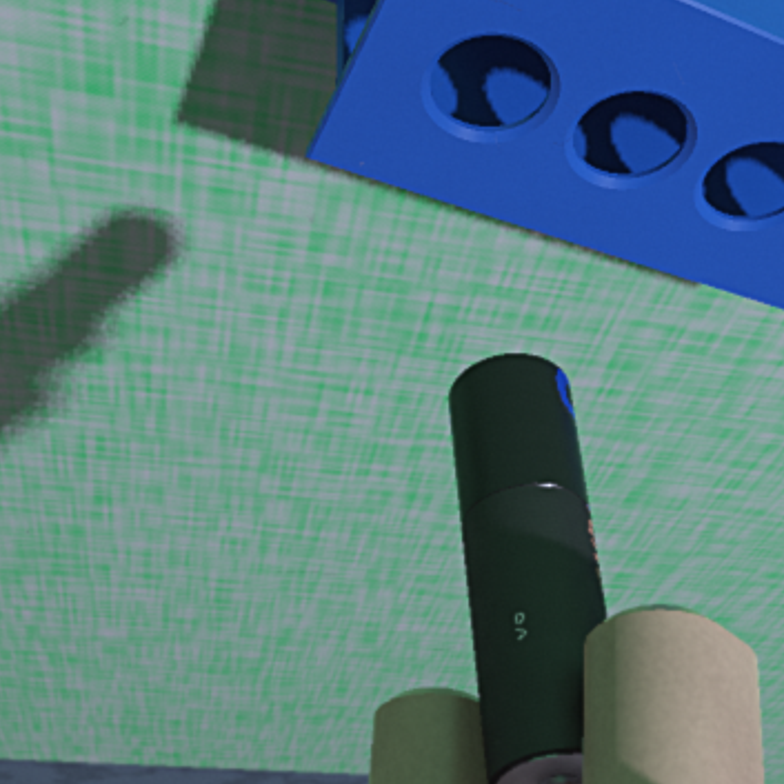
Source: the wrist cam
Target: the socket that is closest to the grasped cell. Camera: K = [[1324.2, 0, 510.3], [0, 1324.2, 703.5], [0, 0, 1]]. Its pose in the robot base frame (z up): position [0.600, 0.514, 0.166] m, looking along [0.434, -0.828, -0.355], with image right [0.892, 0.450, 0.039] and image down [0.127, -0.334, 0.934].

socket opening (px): [490, 90]
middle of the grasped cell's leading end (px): [509, 394]
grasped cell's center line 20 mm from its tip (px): [527, 534]
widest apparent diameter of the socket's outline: 121 px
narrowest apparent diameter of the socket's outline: 96 px
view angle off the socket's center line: 44 degrees
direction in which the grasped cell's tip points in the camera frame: [-0.10, -0.87, 0.47]
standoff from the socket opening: 45.8 mm
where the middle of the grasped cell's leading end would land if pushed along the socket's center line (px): [495, 90]

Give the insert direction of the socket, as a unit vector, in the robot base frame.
[0.00, 0.00, -1.00]

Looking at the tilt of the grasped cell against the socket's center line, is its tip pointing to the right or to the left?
left

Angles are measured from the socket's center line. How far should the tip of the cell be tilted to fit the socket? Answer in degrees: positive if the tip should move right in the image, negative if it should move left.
+4°

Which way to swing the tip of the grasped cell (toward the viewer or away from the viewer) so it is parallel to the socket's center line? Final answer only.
toward

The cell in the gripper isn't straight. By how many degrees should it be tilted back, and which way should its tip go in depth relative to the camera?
8°, tip toward the camera

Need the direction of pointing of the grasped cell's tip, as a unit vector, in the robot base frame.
[0.00, -0.15, -0.99]
